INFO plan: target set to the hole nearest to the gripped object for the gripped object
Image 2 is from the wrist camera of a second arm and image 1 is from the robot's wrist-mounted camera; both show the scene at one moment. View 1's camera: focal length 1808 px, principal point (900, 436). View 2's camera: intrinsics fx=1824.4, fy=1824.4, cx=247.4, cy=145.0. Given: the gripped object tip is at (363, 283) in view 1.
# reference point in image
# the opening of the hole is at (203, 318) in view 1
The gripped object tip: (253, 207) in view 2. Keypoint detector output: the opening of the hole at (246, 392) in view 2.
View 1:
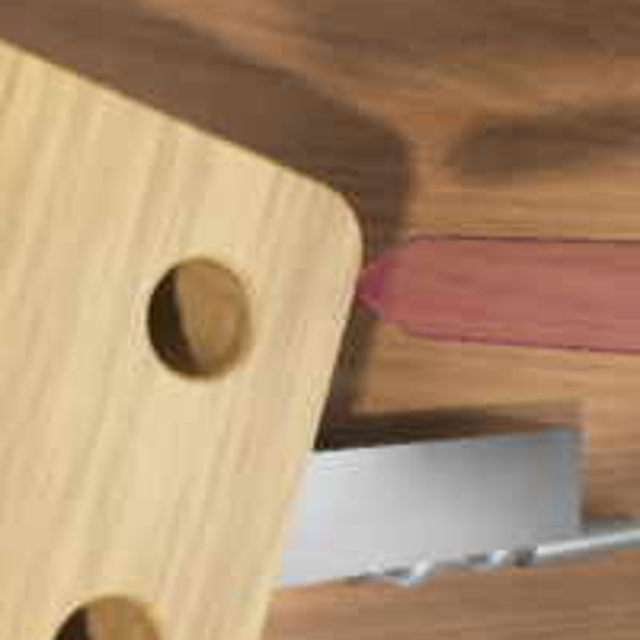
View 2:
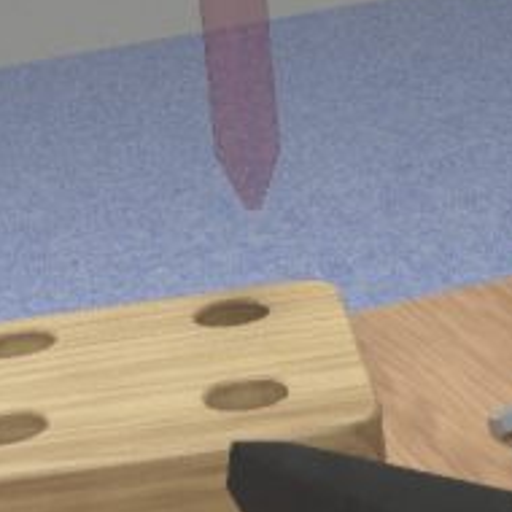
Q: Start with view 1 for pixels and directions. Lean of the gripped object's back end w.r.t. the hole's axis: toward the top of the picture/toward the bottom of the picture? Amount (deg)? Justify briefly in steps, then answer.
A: Tip at (363, 283)
30 mm back along its center line: (585, 295)
If it were straight, that would be at (583, 305)
The difference has a component of 10.6 px toward the top of the picture
At about 11.02 px/mm, that's 10.6 / 11.02 = 1.0 mm
Its back end leans asin(1.0 / 30) = 2° that way, so its tip points toward the bottom of the picture
Answer: 2 deg up

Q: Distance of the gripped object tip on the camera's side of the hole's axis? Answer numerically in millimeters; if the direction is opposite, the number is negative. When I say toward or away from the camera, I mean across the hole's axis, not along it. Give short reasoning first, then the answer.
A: View 1: tip at (363, 283), hole at (203, 318)
View 2: tip at (253, 207), hole at (246, 392)
Let g be the gap along the axis, d the offset away from view 1's camera, and s the offset downward in view 1
s ≈ -5.5 mm
In view 1 it looks 14.3 mm out along the axis: 0.58 g + 0.81 d + 0.02 s = 14.3
In view 2 it looks 27.9 mm out along the axis: 0.93 g - 0.37 d - 0.08 s = 27.9
Solving: g = 28.5 mm, d = -2.6 mm
Answer: 2.6
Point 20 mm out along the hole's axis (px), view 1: (323, 333)
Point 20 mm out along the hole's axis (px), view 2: (230, 271)
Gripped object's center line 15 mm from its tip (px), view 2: (244, 113)
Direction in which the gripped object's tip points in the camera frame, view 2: [0.09, 0.97, 0.24]
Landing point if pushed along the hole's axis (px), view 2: (275, 379)
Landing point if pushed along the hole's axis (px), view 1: (187, 266)
